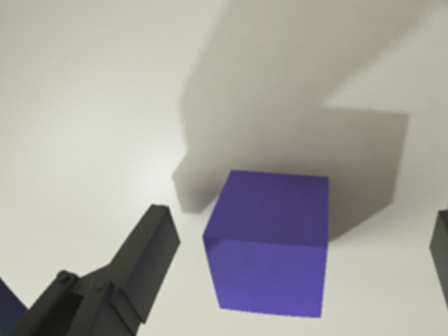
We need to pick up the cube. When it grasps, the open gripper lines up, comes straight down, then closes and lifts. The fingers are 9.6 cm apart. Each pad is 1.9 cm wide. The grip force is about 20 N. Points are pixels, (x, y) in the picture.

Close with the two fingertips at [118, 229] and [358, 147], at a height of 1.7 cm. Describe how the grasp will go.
A finger catches its edge, and pushes it aside.
